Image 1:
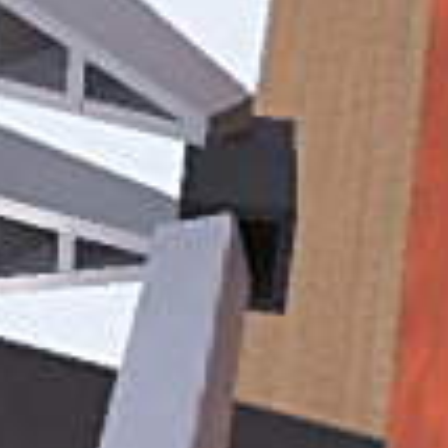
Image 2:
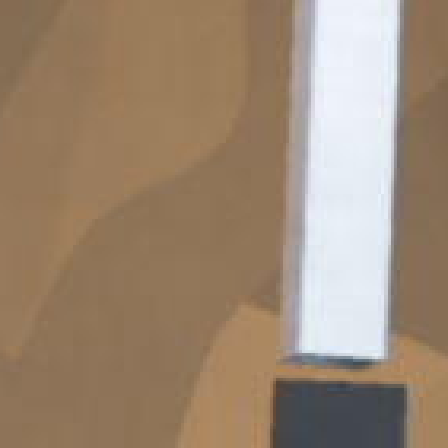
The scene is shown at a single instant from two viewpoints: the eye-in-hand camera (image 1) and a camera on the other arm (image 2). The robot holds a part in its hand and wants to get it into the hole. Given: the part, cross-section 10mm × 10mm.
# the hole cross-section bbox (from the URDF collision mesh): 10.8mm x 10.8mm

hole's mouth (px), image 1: [232, 258]
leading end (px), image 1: [203, 256]
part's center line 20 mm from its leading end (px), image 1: [189, 327]
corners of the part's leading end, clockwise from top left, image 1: [154, 226], [234, 212], [251, 285], [172, 299]
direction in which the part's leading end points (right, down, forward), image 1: [0.09, -0.51, 0.85]
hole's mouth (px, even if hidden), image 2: [340, 392]
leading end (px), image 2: [331, 361]
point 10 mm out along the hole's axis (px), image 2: [344, 306]
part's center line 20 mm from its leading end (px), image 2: [339, 185]
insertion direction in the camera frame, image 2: [-0.04, 0.99, -0.11]
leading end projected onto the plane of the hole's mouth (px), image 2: [330, 386]
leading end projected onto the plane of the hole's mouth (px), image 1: [203, 246]
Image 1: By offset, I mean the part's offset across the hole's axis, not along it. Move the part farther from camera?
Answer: Yes
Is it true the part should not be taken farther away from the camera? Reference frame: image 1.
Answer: No
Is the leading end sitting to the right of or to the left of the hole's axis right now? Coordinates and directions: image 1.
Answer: left
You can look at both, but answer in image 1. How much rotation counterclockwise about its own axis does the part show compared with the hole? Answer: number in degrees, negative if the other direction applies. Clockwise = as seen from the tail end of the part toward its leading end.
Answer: +18
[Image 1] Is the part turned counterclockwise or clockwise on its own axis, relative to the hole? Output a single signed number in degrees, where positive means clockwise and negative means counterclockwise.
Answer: -18
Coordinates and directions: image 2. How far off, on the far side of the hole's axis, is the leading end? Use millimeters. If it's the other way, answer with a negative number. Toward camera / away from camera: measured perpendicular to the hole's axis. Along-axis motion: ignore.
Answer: -3.7
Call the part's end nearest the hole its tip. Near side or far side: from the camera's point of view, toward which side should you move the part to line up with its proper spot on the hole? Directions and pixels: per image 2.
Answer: Far side
